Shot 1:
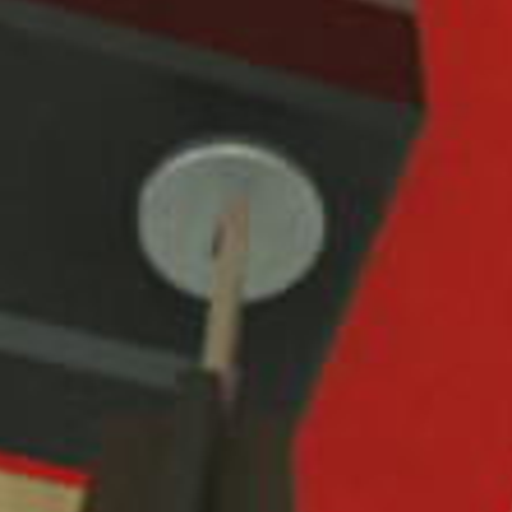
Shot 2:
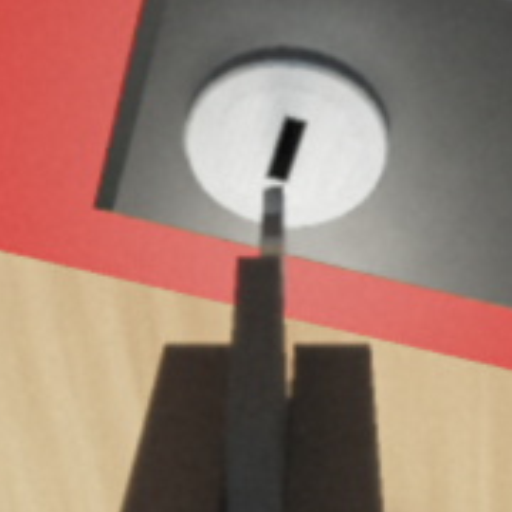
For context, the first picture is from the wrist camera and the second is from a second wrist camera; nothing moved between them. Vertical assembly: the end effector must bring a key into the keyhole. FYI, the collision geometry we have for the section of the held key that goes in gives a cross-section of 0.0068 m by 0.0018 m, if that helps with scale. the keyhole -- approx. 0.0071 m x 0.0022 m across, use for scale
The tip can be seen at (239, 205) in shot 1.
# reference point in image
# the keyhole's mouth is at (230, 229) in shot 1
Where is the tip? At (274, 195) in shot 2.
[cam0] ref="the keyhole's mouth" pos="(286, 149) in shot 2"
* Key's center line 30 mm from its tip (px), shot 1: (207, 464)
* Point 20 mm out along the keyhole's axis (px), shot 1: (220, 364)
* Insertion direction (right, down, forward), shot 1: [0.00, -0.64, 0.77]
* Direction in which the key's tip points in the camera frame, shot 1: [0.05, -0.75, 0.65]
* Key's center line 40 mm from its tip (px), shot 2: (264, 481)
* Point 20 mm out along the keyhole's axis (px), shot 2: (271, 303)
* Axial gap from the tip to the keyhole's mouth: 1.6 mm
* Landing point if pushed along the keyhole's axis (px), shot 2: (275, 184)
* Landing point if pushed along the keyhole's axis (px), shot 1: (240, 195)
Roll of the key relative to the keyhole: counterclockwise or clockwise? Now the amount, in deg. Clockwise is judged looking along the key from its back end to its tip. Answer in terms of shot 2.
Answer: Counterclockwise, 18°
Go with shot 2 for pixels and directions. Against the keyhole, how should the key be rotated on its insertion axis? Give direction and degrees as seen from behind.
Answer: Clockwise 18°
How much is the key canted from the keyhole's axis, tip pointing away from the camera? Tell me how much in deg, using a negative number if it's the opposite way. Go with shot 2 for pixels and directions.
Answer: 10
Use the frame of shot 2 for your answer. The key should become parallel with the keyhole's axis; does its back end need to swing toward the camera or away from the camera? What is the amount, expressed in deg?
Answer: Away, 10°
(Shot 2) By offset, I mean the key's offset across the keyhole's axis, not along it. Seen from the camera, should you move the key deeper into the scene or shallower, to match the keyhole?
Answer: Shallower
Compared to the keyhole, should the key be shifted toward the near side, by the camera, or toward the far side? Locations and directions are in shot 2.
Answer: Toward the near side, 3.9 mm.
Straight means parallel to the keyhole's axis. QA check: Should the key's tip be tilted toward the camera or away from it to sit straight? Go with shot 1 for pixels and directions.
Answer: The tip should be tilted 10° away from the camera.
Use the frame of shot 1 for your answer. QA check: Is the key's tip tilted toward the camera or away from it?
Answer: The tip is tilted 10° toward the camera.
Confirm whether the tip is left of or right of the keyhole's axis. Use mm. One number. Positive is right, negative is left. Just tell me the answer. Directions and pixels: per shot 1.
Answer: 0.8
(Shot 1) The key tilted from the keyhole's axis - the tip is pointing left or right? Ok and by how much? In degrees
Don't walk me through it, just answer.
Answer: Right, 2°
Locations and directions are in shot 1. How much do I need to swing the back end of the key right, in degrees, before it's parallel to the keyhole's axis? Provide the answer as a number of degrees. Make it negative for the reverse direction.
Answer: 2
